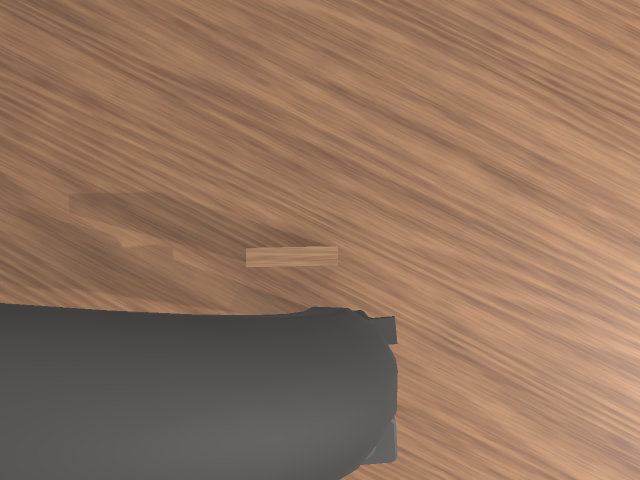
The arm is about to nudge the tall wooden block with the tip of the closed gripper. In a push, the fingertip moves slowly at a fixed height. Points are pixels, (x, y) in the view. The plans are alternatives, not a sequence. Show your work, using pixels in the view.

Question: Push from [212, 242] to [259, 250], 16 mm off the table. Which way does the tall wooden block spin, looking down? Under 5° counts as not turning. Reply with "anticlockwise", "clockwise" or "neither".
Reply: Center of mass: [294, 256]
The line of the push goes through the center of mass.
That leaves almost no lever to turn it.
Answer: neither

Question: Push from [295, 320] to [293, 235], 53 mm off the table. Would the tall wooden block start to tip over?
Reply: Center of mass: [294, 256]
The push is 53 mm up, and the edge of the base is 6 mm past the center of mass.
Tipping takes table friction over about 0.1, and most tables have more.
Answer: Yes.

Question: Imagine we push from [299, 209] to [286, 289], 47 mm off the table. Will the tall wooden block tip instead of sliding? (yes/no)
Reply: Center of mass: [294, 256]
The push is 47 mm up, and the edge of the base is 6 mm past the center of mass.
Tipping takes table friction over about 0.1, and most tables have more.
Answer: yes
